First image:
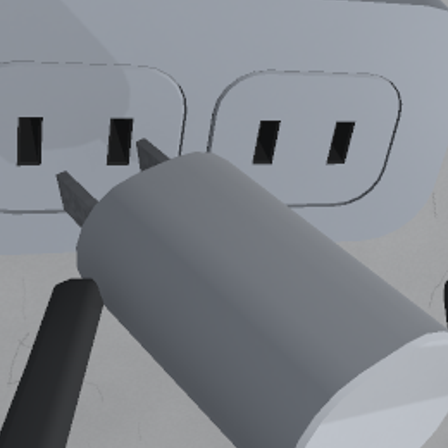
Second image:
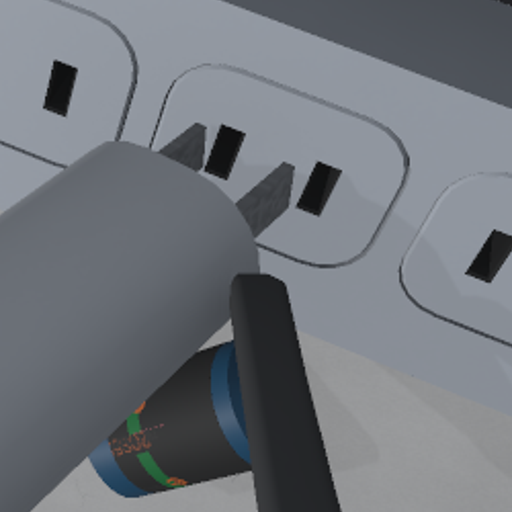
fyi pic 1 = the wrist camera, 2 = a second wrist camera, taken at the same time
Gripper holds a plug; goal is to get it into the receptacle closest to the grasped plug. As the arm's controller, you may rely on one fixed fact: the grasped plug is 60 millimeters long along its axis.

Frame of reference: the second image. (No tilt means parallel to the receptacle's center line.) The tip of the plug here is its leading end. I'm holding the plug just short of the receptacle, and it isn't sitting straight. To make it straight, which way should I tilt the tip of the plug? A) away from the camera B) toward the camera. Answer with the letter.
A

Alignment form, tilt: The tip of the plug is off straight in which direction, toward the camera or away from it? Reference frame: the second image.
The tip is off straight by 4° toward the camera.

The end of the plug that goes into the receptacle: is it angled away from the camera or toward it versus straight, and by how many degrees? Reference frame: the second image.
Toward the camera, 4°

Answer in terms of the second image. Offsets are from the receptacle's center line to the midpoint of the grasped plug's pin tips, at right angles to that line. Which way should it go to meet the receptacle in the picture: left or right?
Right

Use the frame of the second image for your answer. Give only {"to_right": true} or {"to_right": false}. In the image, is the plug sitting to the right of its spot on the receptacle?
{"to_right": false}

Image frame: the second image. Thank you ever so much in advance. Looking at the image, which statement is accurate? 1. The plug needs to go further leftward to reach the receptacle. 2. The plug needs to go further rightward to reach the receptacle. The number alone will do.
2

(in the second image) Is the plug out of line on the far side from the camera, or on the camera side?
On the camera side, 2.8 mm.

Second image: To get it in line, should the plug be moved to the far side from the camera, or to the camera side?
To the far side from the camera, 2.8 mm.

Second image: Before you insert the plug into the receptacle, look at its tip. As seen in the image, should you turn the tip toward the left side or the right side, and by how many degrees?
The left side, 21 degrees

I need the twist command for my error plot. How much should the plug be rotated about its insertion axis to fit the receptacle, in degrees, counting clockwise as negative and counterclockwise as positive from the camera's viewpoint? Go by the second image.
-13°
